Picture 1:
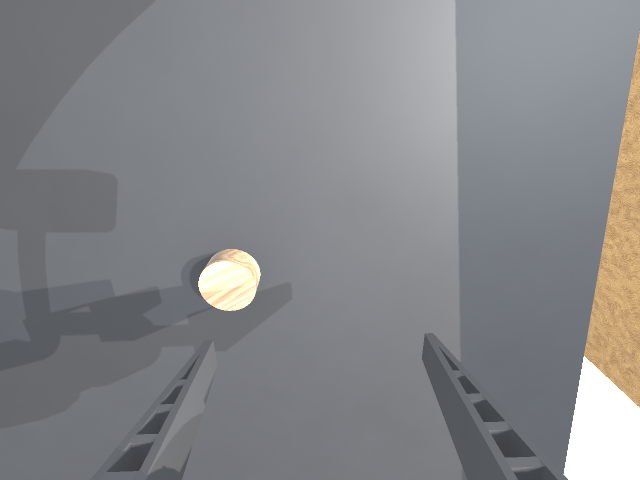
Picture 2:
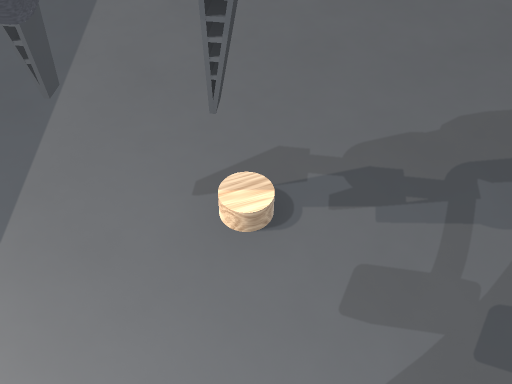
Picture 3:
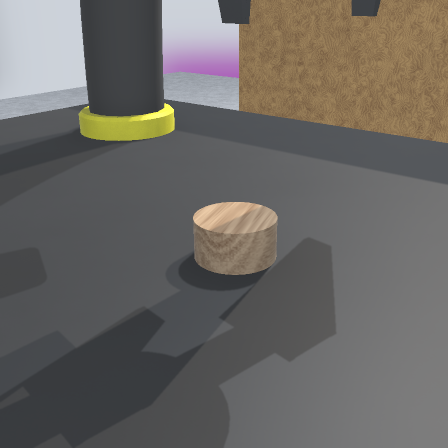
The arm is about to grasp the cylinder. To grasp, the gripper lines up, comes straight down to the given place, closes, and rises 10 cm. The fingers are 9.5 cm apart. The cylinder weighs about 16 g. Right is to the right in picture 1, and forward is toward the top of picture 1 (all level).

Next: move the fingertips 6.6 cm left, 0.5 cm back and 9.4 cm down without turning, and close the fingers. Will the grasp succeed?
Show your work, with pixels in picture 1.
Open fingertips: [159, 267] and [291, 264]
Their height above the table: 1.4 cm
Way in: clear.
The fingers overlap it by 0.7 cm from their tips.
Width at the pads: 3.8 cm
Once gripped, the pads press on it about 15° from head-on.
Weight: about 16 g
Center of mass: [230, 279], 1.3 cm horizontally from the middle of where it's gripped
The pads can hold that.
Answer: Yes

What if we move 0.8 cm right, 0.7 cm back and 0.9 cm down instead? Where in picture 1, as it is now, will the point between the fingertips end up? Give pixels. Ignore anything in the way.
[336, 347]

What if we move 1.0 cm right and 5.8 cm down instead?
[334, 284]

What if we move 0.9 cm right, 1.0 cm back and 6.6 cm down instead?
[331, 291]

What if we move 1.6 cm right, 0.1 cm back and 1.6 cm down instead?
[350, 329]
